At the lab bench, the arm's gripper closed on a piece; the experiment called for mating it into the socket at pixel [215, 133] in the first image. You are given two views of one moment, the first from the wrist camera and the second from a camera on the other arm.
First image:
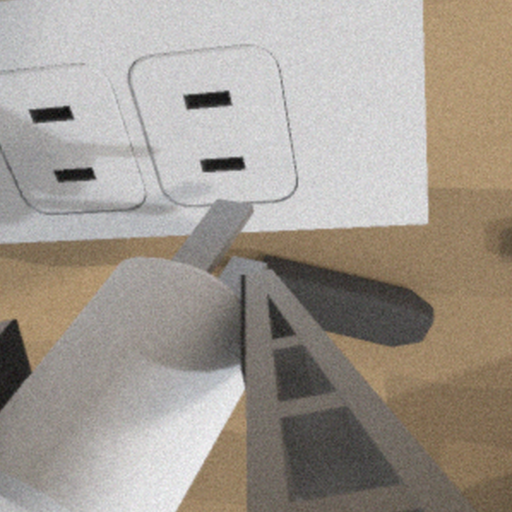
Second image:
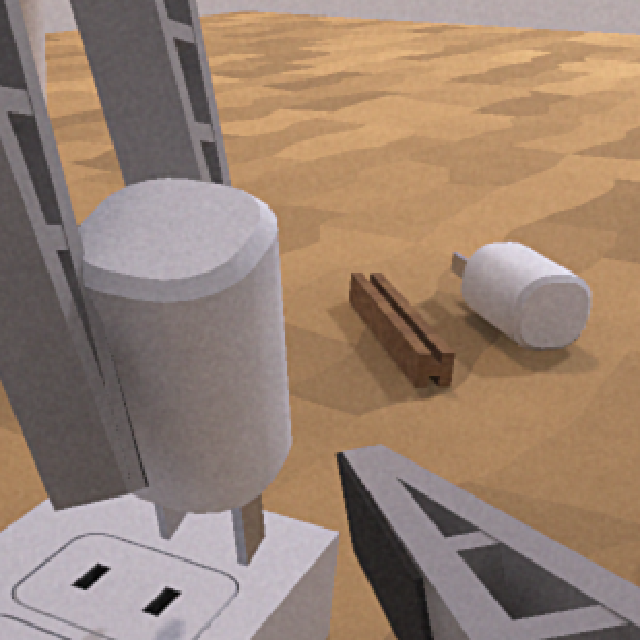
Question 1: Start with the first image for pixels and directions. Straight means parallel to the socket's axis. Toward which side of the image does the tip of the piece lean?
Right

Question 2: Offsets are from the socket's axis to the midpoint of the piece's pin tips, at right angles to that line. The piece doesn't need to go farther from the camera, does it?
No, it doesn't.

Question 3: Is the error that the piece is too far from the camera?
Yes

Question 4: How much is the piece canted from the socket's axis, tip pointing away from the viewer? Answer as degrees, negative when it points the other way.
-8.7

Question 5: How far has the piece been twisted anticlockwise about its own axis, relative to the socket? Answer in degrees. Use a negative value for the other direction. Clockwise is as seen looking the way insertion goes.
0.6
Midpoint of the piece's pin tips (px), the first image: [244, 233]
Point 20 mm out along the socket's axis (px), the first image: [193, 210]
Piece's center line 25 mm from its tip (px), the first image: [165, 349]
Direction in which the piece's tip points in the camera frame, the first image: [0.47, -0.63, 0.62]
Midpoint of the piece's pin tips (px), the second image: [213, 538]
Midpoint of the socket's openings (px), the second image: [126, 588]
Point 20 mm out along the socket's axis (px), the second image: [126, 474]
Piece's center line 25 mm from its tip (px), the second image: [194, 414]
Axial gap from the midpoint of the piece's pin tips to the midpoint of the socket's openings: 11.0 mm
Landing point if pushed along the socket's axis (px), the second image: [210, 600]
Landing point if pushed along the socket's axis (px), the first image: [252, 191]

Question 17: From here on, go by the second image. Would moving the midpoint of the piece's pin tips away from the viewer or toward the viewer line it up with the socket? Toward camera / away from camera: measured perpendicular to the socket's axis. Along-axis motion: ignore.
Away

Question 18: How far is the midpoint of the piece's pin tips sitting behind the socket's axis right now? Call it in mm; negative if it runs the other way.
-2.4

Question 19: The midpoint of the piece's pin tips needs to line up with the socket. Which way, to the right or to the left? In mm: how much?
12.9 mm left
